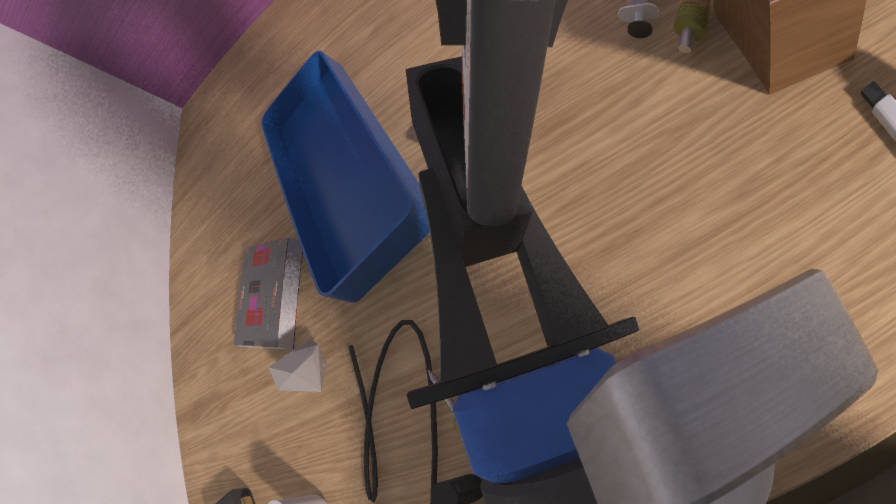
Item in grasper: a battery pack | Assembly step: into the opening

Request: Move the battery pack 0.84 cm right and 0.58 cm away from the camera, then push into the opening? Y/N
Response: No. That move goes the wrong way. Swing the battery pack's rear end 4° towards the camera, pivoting on its leading end. Twist it 17° counterclockwise, as seen from its rear end. Move the battery pack 0.84 cm left and 0.58 cm away from the camera. Then push it straight in.
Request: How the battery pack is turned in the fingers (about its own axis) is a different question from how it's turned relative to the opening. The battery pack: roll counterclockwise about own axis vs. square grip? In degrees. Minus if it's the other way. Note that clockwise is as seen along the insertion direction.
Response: 0
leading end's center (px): (486, 142)
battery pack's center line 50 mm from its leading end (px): (495, 21)
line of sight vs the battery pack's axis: 40°
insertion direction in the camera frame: [0.01, 0.37, 0.93]
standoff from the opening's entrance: 0.27 cm
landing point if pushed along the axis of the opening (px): (486, 146)
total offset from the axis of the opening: 1.02 cm
